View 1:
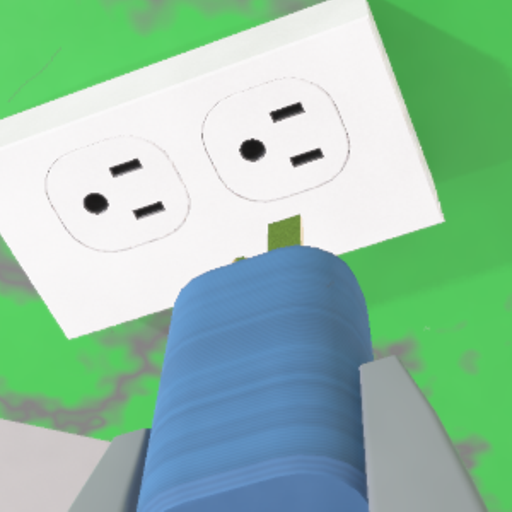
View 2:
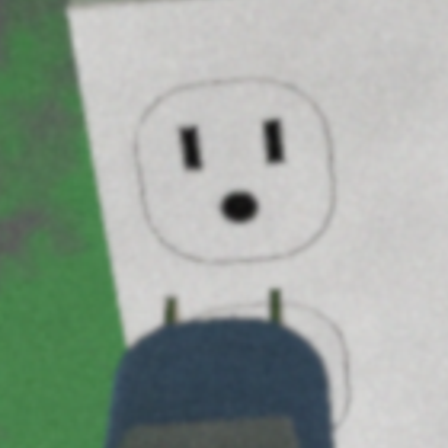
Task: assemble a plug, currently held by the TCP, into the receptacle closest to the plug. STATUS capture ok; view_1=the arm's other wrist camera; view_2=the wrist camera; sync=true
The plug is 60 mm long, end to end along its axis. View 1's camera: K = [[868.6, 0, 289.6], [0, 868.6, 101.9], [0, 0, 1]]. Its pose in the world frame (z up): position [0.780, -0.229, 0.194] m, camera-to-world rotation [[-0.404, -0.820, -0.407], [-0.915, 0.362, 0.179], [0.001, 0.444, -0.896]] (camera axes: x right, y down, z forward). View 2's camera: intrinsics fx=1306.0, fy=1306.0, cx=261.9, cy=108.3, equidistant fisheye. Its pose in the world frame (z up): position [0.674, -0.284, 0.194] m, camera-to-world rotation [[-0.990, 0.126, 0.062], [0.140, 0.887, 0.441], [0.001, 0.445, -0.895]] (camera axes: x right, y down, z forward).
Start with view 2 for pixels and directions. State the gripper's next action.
It's lined up and straight, so guide it straight in.
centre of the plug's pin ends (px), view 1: (272, 255)
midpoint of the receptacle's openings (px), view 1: (276, 142)
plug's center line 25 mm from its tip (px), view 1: (269, 349)
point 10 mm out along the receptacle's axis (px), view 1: (275, 164)
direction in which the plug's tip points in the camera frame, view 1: [0.00, -0.44, 0.90]
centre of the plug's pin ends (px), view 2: (230, 344)
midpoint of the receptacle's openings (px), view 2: (235, 174)
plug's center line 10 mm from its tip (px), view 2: (228, 394)
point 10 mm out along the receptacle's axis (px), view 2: (234, 207)
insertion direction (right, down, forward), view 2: [0.00, -0.45, 0.90]
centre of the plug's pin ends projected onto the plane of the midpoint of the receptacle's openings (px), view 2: (235, 175)
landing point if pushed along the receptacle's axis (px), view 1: (275, 142)
